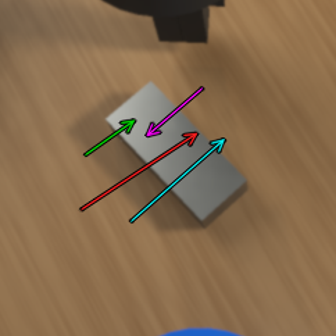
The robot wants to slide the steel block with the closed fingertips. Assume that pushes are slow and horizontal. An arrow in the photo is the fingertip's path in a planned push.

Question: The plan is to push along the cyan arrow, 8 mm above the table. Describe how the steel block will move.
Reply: It slides, and turns counterclockwise by about 45° (seen from above).
